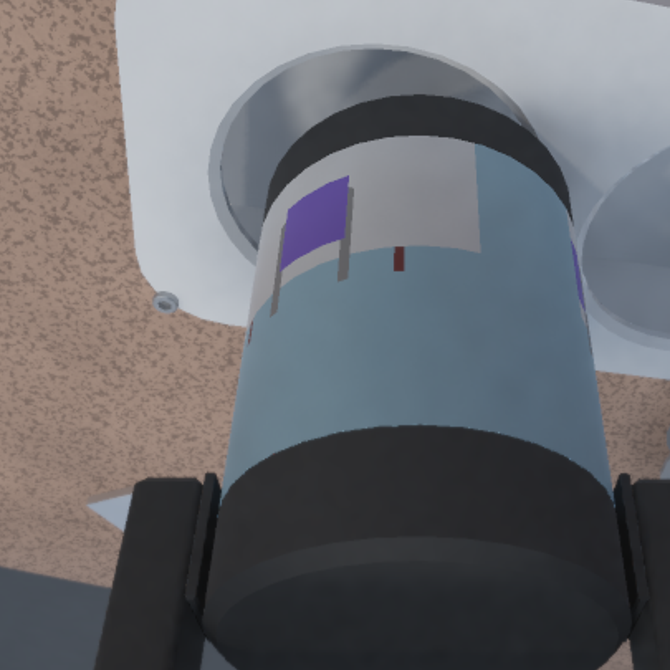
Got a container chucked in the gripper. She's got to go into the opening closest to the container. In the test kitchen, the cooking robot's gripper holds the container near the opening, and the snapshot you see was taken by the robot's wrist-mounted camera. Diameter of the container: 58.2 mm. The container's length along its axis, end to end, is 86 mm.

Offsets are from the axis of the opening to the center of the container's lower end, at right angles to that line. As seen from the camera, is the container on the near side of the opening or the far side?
far
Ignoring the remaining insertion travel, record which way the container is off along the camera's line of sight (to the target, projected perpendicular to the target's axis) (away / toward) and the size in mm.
Away, 4.8 mm
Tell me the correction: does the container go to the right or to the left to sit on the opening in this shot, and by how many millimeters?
To the left, 7.6 millimeters
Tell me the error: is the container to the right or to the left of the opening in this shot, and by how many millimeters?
To the right, 7.6 millimeters
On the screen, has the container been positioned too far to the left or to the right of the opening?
It has been positioned too far to the right.
